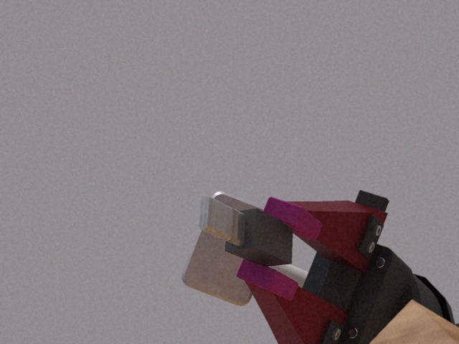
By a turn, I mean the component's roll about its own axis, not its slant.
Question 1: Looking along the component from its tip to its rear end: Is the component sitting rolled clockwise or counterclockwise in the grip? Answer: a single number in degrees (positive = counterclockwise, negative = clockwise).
22

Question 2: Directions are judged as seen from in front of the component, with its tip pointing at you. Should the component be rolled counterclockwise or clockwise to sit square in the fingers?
Clockwise

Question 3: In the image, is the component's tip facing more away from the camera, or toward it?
Toward

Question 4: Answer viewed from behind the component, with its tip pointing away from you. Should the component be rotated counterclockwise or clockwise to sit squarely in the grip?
Counterclockwise

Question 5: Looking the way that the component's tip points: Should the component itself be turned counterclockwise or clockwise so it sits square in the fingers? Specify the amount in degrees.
22 deg counterclockwise
